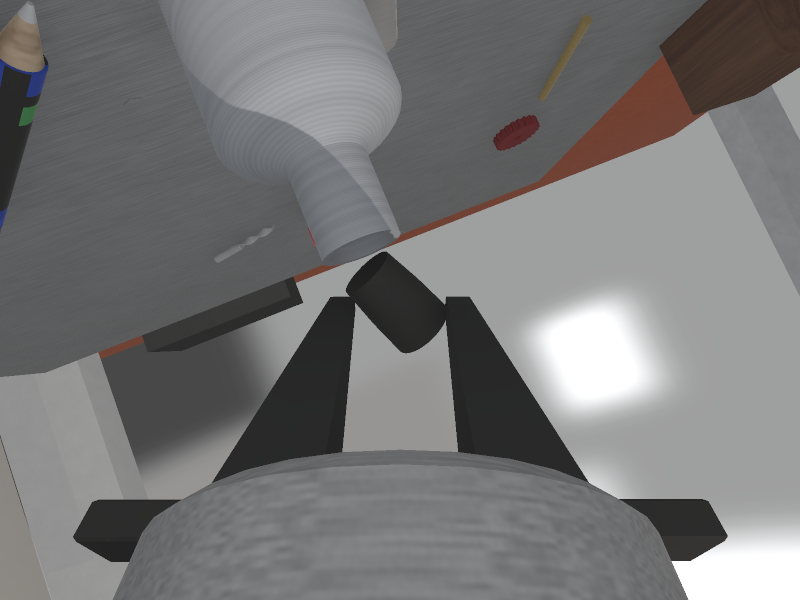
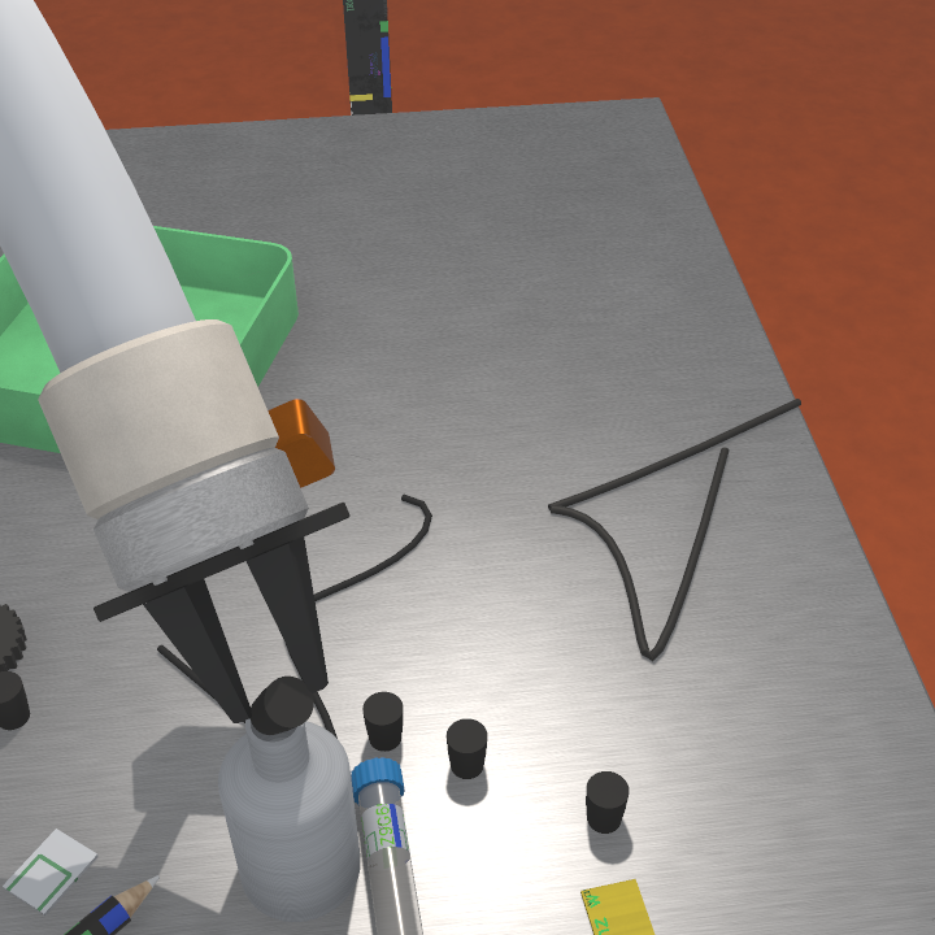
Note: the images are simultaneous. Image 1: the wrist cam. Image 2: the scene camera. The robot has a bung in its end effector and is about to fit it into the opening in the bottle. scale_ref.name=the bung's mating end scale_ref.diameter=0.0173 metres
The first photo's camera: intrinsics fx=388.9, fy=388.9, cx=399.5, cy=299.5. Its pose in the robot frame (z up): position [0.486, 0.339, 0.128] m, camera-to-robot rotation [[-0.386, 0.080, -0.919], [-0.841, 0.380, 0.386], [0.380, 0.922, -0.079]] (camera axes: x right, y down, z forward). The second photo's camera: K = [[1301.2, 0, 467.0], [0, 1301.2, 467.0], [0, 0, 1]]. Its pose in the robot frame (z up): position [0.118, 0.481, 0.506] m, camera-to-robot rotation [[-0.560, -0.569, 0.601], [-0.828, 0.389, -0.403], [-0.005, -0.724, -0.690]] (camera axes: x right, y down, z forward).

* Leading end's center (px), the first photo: (366, 271)
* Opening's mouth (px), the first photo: (362, 248)
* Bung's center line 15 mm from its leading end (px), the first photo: (403, 309)
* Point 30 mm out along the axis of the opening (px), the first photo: (405, 355)
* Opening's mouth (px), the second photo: (274, 721)
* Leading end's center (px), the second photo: (269, 714)
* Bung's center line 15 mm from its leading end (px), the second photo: (282, 706)
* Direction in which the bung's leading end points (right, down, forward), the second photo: [-0.43, 0.36, 0.83]
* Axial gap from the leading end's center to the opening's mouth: 0.60 cm
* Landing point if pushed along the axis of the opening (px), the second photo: (271, 724)
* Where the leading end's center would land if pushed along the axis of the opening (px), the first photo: (357, 251)

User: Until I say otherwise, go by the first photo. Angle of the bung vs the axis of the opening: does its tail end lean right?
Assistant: Yes

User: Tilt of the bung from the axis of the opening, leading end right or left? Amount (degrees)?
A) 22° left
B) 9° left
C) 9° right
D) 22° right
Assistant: A

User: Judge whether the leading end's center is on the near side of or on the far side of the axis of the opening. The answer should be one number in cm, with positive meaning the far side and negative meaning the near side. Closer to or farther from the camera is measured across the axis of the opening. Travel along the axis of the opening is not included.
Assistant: 0.09

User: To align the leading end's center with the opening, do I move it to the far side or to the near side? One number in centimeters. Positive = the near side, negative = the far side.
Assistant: 0.09

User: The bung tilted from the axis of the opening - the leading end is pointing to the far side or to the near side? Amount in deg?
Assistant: Near side, 26°

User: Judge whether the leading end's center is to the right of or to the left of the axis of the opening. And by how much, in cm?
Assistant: Left, 0.13 cm

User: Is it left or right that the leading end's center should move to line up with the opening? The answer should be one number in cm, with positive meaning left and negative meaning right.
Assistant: -0.13

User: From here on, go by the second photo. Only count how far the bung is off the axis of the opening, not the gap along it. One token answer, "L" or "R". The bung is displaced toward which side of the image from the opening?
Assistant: L

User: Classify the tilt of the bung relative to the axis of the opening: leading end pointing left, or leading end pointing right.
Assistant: Left
